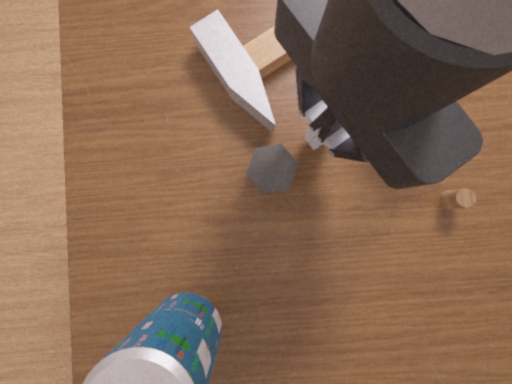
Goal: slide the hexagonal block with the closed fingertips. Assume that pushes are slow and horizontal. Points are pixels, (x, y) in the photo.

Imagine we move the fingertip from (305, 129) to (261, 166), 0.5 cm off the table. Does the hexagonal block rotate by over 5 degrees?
Yes.
